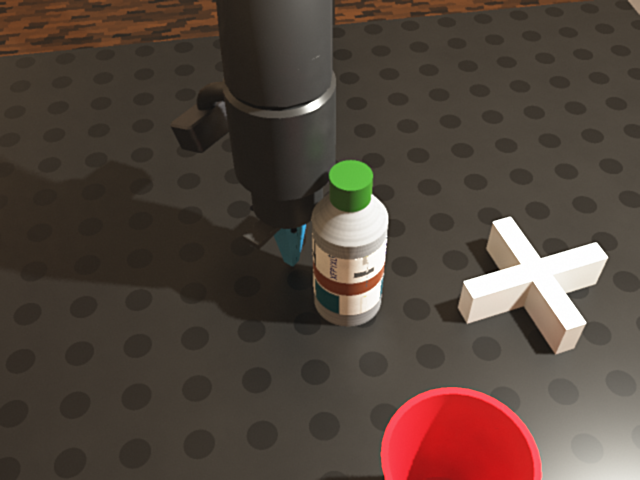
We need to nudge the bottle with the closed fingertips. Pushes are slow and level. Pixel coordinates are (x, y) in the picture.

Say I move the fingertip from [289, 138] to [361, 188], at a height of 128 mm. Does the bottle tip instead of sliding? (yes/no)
yes
